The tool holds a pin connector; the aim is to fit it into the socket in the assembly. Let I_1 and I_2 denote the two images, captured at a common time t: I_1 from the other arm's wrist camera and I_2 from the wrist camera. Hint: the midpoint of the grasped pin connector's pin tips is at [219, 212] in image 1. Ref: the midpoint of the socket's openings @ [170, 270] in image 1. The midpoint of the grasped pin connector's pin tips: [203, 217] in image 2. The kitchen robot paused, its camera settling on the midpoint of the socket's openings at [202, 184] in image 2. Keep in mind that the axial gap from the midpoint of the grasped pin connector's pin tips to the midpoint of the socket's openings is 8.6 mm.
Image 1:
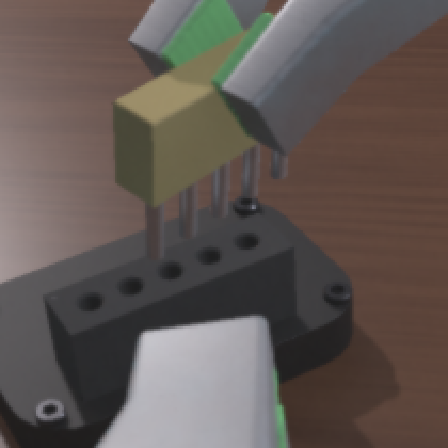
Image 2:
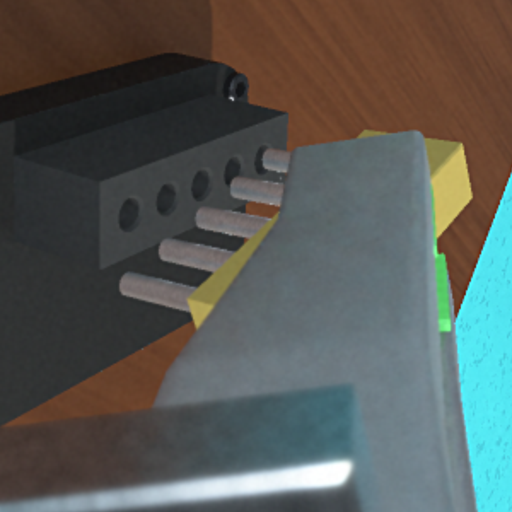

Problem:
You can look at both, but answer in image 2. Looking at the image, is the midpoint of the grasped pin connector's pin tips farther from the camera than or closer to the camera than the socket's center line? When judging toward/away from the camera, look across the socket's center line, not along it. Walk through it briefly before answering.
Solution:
Image 2: leading end at [203, 217], socket at [202, 184]
Image 1: leading end at [219, 212], socket at [170, 270]
Let g be the gap along the axis, d the offset away from image 2's camera, and s the offset downward in image 2
s ≈ 4.5 mm
In image 2 it looks 1.4 mm out along the axis: 0.82 g + 0.58 d - 0.01 s = 1.4
In image 1 it looks 9.9 mm across the axis (right is positive): -1.0 d + 0.04 s = 9.9
Solving: g = 8.6 mm, d = -9.7 mm
Answer: closer
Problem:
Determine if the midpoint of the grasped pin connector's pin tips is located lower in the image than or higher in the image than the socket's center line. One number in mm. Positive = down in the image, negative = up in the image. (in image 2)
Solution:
4.5
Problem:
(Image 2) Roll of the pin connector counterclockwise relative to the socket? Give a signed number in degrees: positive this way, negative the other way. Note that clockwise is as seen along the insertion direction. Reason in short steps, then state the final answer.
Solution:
Across its leading end, its midline runs from [200, 207] to [205, 226]
Matched to the socket, that would run from [202, 206] to [203, 227]
So it's rolled about 18° counterclockwise
Answer: 18
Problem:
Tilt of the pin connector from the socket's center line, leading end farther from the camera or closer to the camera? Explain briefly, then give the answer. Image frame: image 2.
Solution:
If it were straight, the pin connector would be seen about 55° from end-on
It's seen about 50° from end-on
Its back end leans 55 - 50 = 5° closer to the camera, so its leading end points farther from the camera
Answer: farther
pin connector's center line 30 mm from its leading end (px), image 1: [224, 70]
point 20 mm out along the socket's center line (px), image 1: [159, 179]
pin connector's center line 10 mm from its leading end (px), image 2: [258, 228]
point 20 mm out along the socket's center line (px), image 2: [313, 215]
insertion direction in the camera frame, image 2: [-0.85, -0.18, 0.49]
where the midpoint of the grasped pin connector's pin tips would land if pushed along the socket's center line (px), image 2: [155, 203]
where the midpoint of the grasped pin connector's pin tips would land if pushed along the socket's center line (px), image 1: [222, 250]
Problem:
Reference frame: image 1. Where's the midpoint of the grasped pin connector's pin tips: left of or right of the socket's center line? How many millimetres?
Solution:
right, 9.8 mm
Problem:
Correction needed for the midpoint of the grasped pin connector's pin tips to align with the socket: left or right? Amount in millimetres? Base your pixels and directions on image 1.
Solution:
left, 9.8 mm
